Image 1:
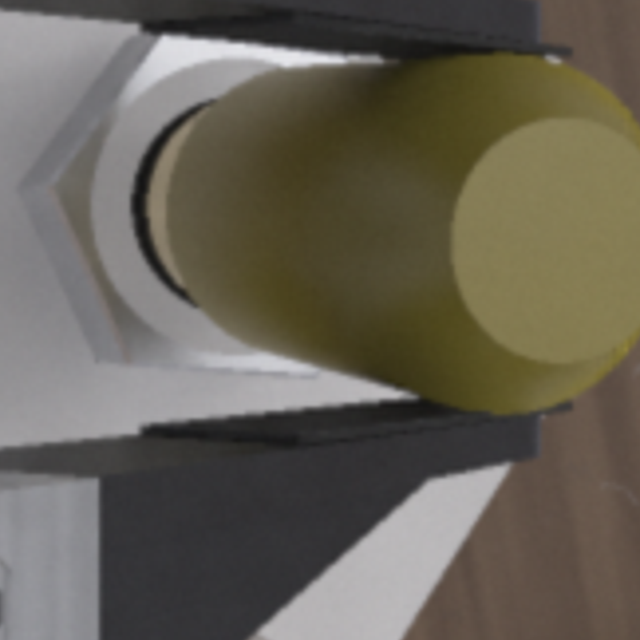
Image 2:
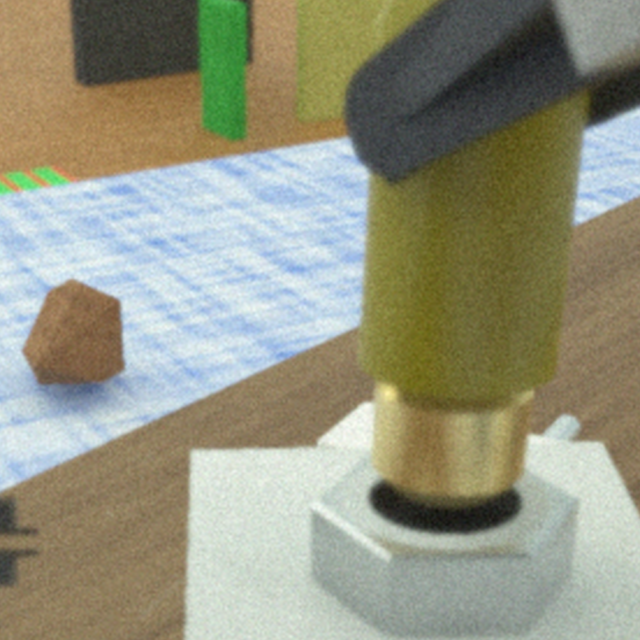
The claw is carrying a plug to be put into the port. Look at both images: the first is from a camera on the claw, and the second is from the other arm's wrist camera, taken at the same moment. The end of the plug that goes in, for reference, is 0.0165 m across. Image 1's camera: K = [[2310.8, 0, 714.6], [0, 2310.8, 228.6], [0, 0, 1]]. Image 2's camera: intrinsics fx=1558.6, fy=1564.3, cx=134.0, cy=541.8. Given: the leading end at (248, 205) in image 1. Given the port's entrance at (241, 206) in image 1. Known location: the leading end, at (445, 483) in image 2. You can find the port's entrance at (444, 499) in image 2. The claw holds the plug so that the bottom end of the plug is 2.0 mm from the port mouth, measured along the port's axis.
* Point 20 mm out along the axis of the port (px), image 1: (331, 203)
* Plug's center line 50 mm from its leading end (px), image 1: (526, 236)
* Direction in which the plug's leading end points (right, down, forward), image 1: [-0.49, -0.04, 0.87]
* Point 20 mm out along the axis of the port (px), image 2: (454, 326)
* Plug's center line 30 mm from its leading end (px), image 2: (469, 211)
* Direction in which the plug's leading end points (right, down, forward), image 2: [0.01, 0.89, 0.46]
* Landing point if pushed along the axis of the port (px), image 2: (444, 499)
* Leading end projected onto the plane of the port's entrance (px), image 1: (240, 205)
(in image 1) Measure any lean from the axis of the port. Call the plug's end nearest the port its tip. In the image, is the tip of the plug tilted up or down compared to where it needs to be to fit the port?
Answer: up
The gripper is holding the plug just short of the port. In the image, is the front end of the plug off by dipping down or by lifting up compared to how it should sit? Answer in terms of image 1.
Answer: up
